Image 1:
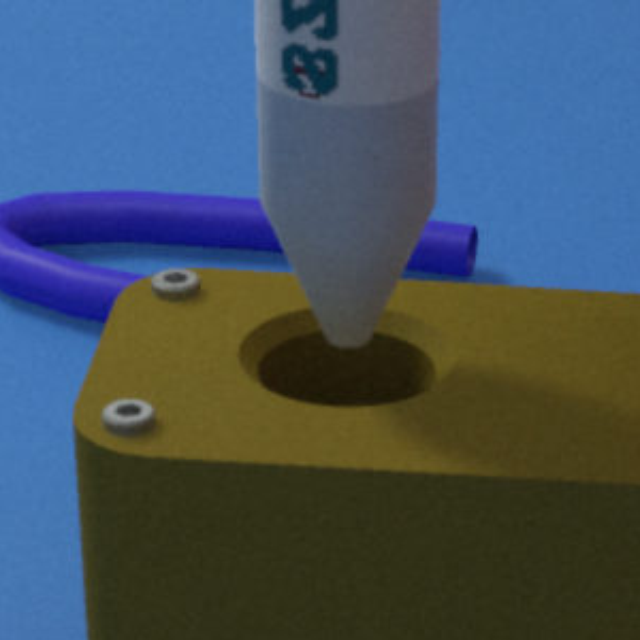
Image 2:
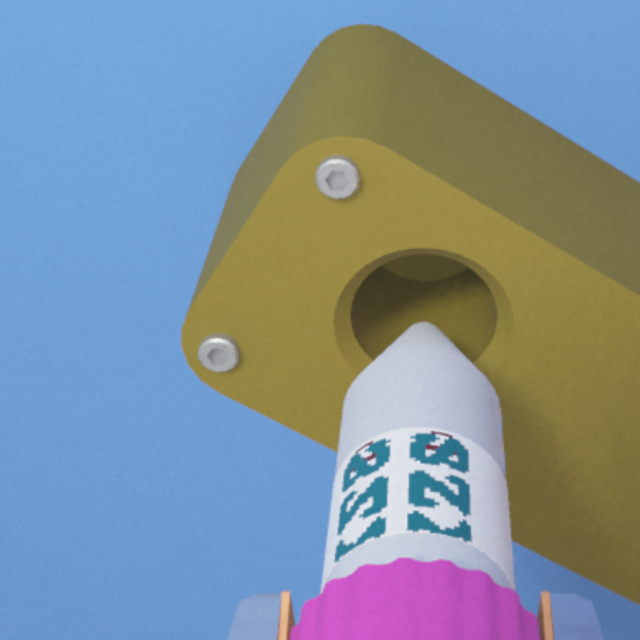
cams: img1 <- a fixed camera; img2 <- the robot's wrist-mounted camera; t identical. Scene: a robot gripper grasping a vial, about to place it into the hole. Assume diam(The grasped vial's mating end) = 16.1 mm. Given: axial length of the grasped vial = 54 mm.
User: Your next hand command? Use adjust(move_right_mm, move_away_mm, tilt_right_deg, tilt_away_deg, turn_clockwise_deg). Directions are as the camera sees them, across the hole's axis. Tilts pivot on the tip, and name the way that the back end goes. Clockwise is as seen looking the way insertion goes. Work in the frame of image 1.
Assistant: adjust(-0.1, 0.2, 0, 0, 0)
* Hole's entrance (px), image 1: [347, 354]
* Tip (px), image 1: [348, 338]
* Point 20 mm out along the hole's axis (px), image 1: [347, 159]
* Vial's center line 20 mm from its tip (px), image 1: [348, 141]
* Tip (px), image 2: [423, 337]
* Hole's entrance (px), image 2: [423, 326]
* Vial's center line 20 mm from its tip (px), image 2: [421, 451]
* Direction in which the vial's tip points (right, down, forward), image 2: [0.02, -0.47, 0.88]
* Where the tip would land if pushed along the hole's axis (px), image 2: [423, 328]
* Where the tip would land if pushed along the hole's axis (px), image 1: [348, 355]
